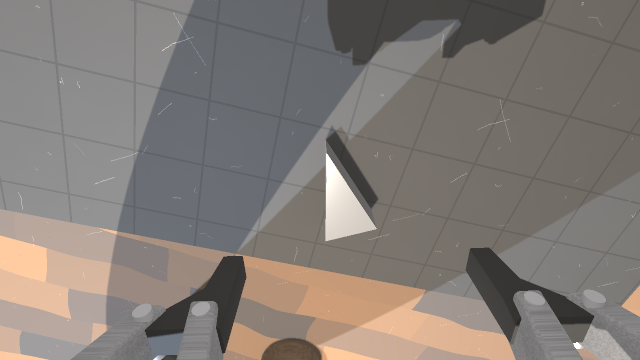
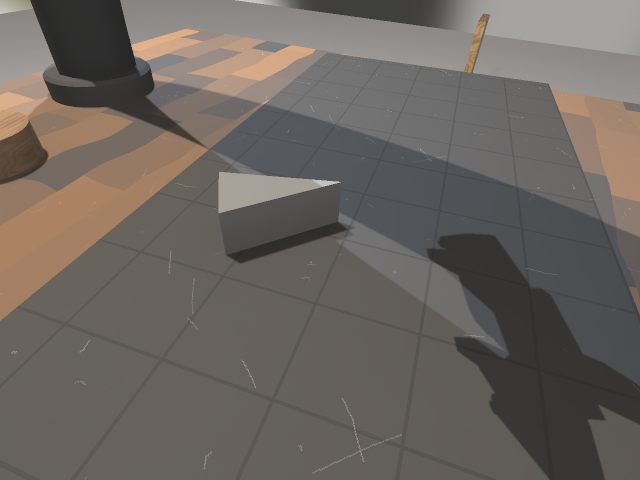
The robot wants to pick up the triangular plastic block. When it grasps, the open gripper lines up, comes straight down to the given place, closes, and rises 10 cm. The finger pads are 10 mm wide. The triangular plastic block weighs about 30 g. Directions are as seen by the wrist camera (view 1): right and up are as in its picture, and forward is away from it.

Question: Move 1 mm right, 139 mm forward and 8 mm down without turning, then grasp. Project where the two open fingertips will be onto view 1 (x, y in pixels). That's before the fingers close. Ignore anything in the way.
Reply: (288, 229) and (386, 225)

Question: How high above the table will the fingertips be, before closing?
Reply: 10 mm

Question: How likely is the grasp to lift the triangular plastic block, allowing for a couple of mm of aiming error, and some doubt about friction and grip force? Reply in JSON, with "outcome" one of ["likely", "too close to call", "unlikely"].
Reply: {"outcome": "too close to call"}
